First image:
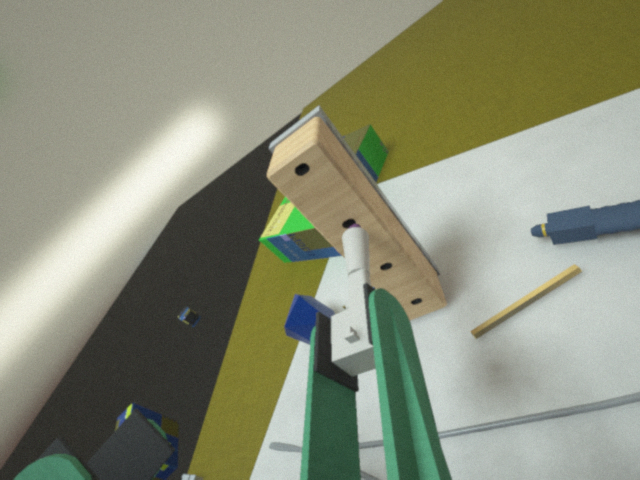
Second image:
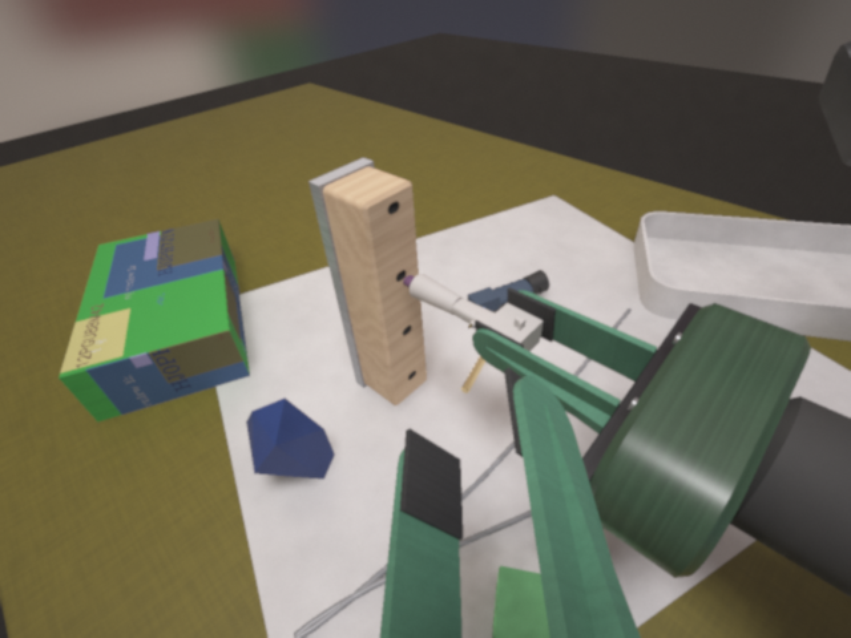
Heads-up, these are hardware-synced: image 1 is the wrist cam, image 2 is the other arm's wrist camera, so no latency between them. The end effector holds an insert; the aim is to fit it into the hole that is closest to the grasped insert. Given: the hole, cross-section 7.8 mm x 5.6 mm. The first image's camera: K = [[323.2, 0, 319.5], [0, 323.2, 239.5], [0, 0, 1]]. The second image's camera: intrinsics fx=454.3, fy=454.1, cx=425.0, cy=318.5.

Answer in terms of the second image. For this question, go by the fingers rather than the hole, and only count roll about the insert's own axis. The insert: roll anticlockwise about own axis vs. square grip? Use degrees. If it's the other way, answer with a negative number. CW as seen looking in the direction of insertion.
-8
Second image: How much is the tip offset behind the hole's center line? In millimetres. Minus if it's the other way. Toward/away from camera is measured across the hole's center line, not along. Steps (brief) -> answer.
The second image: tip at (407, 279), hole at (401, 275)
The first image: tip at (354, 228), hole at (348, 223)
Let g be the gap along the axis, d the offset away from the second image's camera, and s the offset downward in the second image
s ≈ 0.4 mm
In the second image it looks 4.0 mm out along the axis: 0.79 g + 0.61 d = 4.0
In the first image it looks 2.8 mm across the axis (right is positive): 0.96 d - 0.28 s = 2.8
Solving: g = 2.7 mm, d = 3.0 mm
Answer: 3.0
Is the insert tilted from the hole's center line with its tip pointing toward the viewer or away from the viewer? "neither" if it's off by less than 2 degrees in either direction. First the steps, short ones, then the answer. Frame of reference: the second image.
If it were straight, the insert would be seen about 53° from end-on
It's seen about 53° from end-on
Its tail end leans 53 - 53 = 0°
Answer: neither
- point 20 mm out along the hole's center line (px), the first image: (350, 248)
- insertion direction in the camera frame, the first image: [0.03, -0.64, 0.77]
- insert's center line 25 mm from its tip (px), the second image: (443, 298)
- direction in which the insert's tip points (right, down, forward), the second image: [-0.73, -0.42, 0.53]
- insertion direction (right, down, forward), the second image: [-0.73, -0.42, 0.53]
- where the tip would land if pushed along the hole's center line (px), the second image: (403, 278)
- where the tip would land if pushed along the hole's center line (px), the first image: (354, 225)
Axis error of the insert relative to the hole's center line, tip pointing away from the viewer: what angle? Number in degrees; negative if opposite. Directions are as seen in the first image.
0
